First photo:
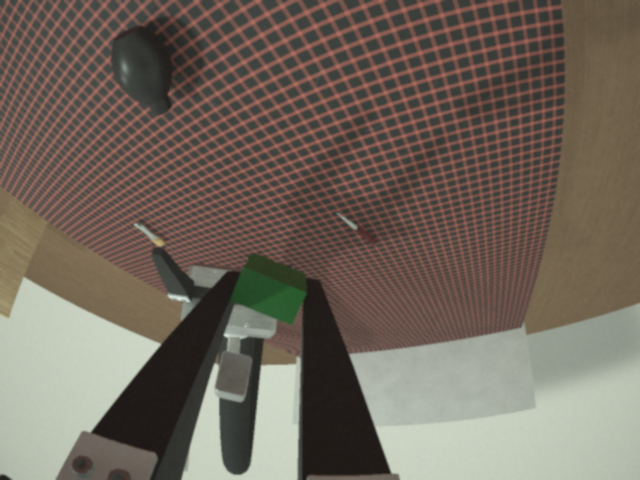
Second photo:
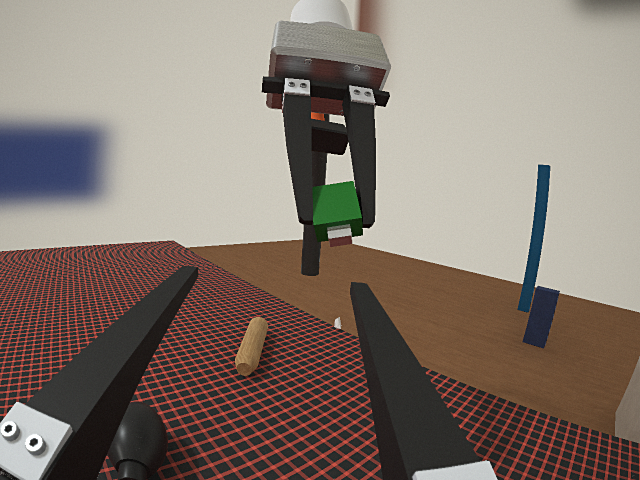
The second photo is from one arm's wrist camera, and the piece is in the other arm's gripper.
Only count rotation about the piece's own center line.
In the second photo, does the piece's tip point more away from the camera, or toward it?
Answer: toward
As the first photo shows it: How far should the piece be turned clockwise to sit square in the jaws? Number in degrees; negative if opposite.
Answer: -18
